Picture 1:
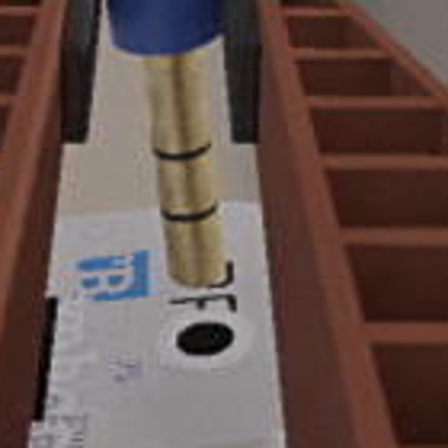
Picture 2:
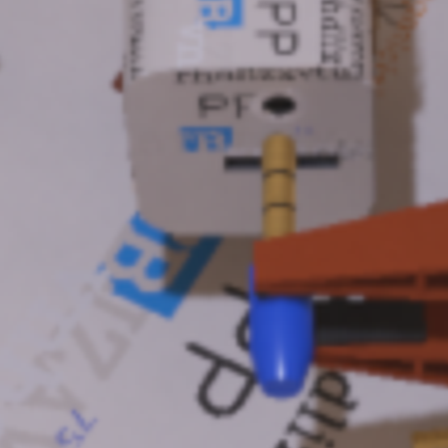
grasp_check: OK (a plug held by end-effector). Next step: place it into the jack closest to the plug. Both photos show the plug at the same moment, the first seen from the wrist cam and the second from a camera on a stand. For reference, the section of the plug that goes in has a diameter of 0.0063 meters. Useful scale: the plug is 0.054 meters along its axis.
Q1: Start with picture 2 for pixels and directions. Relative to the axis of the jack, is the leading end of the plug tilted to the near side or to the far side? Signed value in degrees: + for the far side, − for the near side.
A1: 0
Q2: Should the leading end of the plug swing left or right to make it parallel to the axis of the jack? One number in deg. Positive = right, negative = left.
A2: 0
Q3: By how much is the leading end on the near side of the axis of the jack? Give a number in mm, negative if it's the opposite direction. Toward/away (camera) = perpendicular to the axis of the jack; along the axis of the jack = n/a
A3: 0.1
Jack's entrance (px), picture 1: (204, 338)
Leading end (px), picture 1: (197, 277)
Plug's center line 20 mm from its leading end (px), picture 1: (178, 117)
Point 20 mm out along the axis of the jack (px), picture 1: (185, 185)
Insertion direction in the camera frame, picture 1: [0.11, 0.92, 0.37]
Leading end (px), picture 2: (278, 139)
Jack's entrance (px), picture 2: (279, 105)
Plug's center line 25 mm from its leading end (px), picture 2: (280, 249)
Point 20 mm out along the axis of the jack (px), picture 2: (280, 191)
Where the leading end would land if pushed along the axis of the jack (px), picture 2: (278, 105)
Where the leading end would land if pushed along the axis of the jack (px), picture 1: (205, 338)
